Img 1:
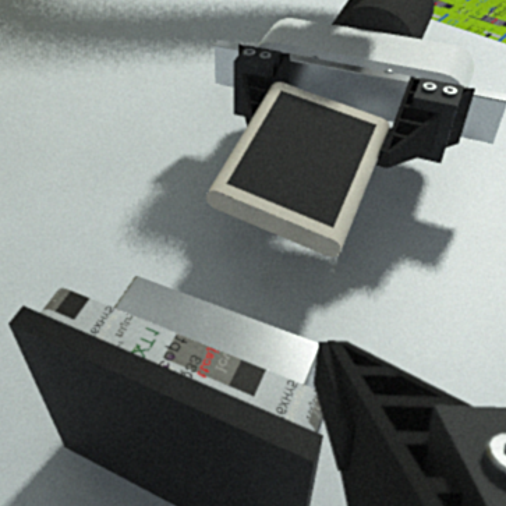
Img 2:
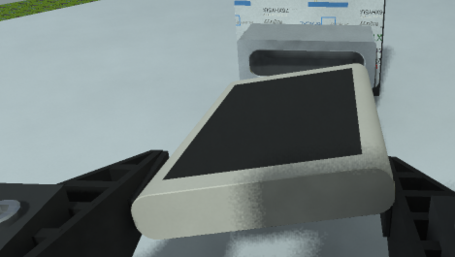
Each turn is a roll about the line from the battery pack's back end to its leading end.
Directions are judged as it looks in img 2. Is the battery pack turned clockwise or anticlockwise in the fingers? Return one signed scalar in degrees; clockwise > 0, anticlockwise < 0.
-10.0
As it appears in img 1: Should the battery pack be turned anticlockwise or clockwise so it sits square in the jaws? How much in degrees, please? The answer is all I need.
Anticlockwise, 10.0°
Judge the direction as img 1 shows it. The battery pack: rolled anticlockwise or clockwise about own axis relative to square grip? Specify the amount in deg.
Clockwise, 10.0°
